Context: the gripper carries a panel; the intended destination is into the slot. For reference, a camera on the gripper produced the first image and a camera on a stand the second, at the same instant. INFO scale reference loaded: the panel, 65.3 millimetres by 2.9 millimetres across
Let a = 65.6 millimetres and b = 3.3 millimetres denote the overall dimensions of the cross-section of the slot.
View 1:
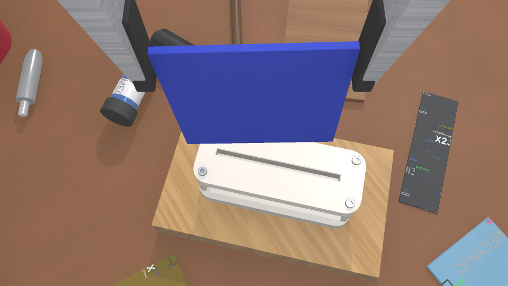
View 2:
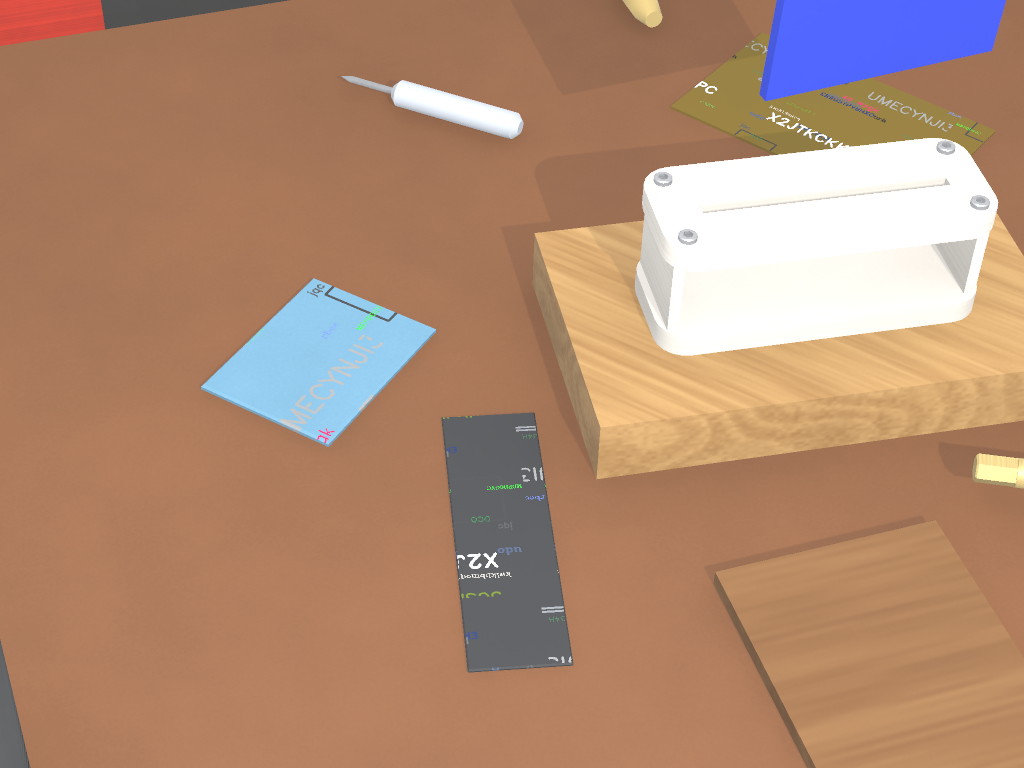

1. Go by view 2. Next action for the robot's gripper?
Swing the panel's back end 2° left, pivoting on its lower end. Turn it 13° clockwise, as seen from its back end. Shift the panel 7 mm left and 7 mm towards the camera. Then slide it straight in.
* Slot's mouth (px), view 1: (277, 164)
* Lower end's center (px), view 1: (259, 140)
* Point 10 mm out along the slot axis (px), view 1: (278, 157)
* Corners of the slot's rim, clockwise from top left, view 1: (217, 148), (340, 174), (339, 180), (215, 154)
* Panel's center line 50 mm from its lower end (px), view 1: (255, 82)
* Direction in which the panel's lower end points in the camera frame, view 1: [0.04, 0.40, 0.92]
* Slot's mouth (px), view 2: (826, 193)
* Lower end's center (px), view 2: (878, 72)
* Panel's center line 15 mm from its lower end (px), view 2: (890, 19)
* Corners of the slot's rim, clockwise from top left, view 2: (700, 204), (946, 176), (950, 183), (703, 212)
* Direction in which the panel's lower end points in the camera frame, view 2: [-0.06, 0.73, 0.68]
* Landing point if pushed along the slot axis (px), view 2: (857, 183)
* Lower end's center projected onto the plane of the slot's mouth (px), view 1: (258, 165)
